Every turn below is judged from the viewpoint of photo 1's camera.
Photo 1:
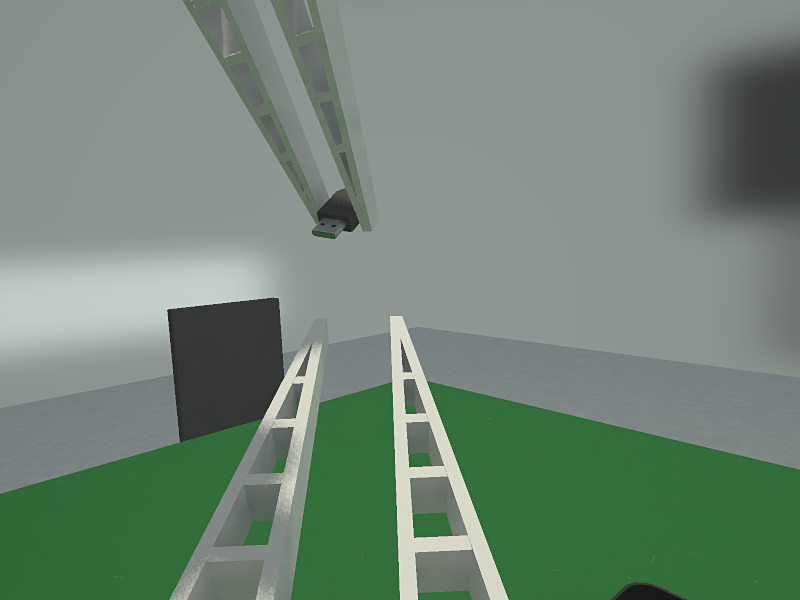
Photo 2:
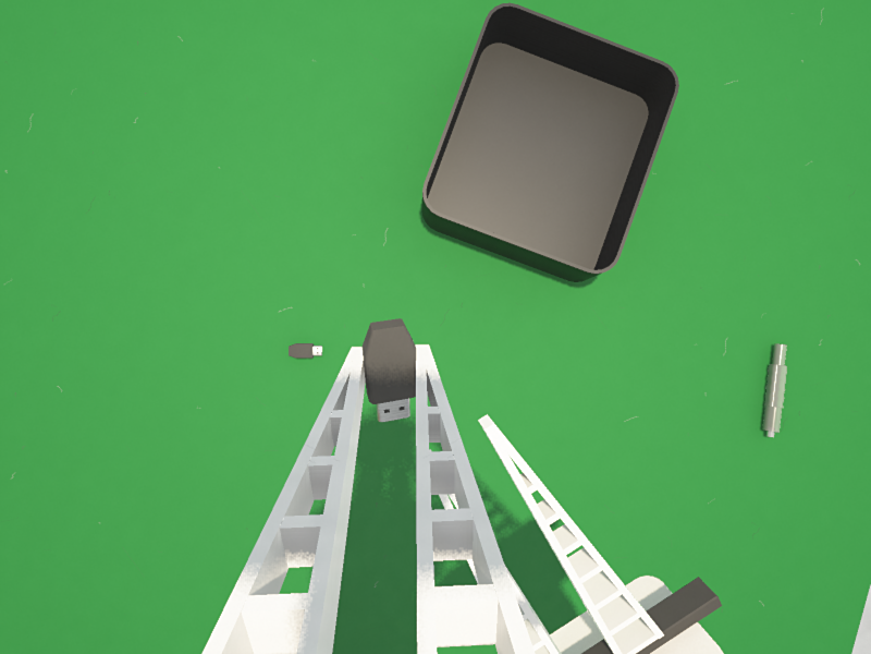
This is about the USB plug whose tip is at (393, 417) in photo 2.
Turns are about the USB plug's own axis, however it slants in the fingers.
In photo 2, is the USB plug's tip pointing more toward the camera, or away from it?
away

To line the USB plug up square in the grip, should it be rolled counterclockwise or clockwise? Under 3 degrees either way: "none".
counterclockwise

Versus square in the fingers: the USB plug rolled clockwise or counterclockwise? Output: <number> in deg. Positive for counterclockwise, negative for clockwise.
-13

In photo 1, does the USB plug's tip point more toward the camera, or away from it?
toward
